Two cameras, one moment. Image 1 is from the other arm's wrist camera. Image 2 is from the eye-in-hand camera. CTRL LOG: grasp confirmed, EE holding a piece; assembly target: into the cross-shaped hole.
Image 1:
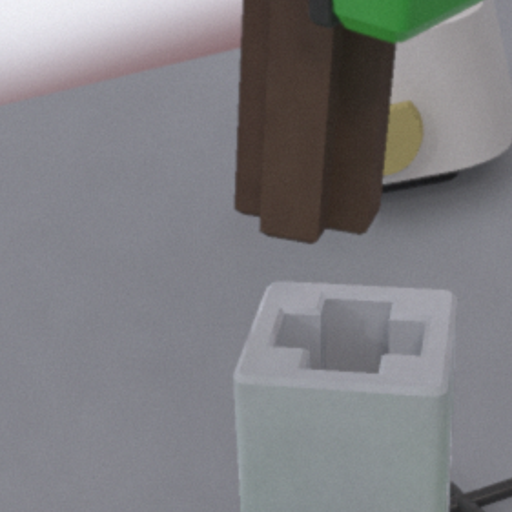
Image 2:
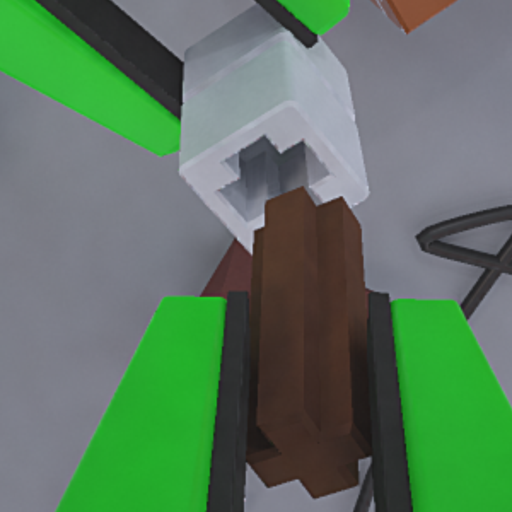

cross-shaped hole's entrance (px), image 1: (350, 330)
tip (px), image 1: (306, 216)
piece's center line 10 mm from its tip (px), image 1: (317, 67)
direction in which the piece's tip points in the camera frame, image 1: [-0.04, 0.88, 0.48]
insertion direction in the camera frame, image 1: [0.05, 0.88, 0.48]
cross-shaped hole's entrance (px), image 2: (274, 184)
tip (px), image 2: (307, 224)
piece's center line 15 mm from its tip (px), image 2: (308, 348)
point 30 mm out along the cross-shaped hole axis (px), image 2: (291, 417)
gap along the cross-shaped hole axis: 8.1 mm
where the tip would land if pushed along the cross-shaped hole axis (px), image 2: (301, 172)
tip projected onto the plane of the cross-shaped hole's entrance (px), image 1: (309, 324)

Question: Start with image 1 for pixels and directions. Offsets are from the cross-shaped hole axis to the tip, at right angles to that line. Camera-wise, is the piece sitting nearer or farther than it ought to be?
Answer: farther

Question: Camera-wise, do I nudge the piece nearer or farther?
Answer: nearer

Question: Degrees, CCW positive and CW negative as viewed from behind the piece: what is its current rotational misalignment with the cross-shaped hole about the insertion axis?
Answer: -7.1°

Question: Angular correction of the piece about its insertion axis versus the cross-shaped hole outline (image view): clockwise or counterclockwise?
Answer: counterclockwise

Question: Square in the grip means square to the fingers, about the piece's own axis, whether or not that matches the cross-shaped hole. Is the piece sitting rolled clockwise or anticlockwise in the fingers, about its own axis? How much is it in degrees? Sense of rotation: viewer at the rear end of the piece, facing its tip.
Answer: anticlockwise, 26.9 degrees

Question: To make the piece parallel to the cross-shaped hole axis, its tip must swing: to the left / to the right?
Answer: right

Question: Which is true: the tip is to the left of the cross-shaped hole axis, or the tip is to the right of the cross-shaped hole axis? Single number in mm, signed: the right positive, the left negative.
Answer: -2.7

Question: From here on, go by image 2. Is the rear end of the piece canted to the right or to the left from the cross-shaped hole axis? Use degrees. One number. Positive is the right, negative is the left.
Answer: -3.6
